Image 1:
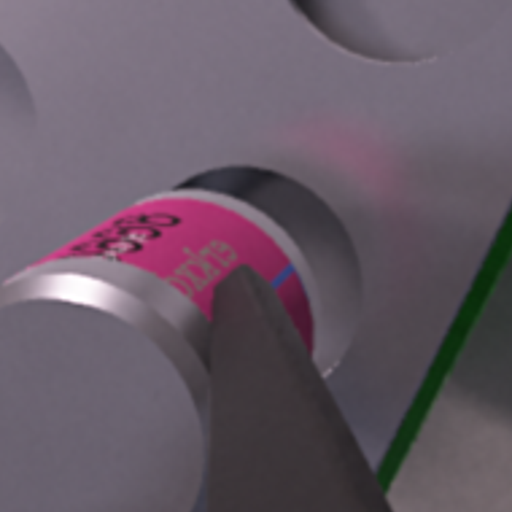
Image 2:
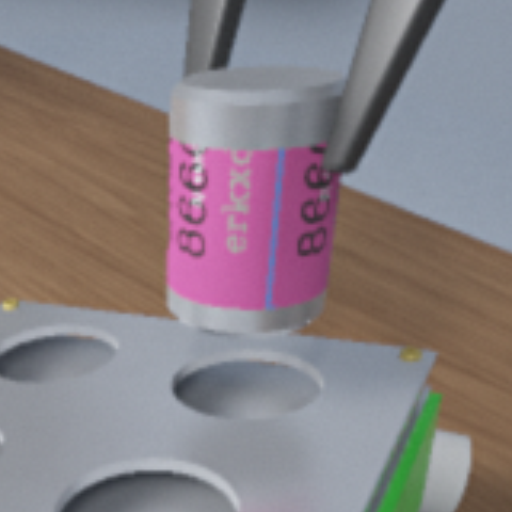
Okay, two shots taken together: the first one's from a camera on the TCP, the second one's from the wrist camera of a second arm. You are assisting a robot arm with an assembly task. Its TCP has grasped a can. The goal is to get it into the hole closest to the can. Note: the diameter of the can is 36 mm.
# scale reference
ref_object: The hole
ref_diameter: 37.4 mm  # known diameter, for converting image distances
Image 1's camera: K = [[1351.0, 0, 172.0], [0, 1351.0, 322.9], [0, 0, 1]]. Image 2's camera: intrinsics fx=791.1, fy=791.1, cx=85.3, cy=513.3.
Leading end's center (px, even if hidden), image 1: [202, 311]
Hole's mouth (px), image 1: [243, 286]
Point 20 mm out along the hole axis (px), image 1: [202, 317]
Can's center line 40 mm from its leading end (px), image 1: [95, 410]
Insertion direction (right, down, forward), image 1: [0.34, -0.24, 0.91]
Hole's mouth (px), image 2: [245, 382]
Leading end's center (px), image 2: [244, 310]
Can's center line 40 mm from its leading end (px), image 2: [257, 124]
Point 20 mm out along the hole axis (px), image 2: [247, 305]
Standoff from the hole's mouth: 19.1 mm
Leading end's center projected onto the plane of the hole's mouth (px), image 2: [243, 382]
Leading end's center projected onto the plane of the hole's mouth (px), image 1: [241, 282]
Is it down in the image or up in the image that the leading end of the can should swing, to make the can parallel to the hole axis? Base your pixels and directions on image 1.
Down
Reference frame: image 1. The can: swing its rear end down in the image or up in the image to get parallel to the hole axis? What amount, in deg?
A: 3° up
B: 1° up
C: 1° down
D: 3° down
A
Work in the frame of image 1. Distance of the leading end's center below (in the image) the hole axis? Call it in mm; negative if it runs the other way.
-0.6
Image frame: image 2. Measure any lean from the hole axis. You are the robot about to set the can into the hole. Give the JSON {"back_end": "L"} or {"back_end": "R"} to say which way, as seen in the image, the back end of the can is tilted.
{"back_end": "R"}
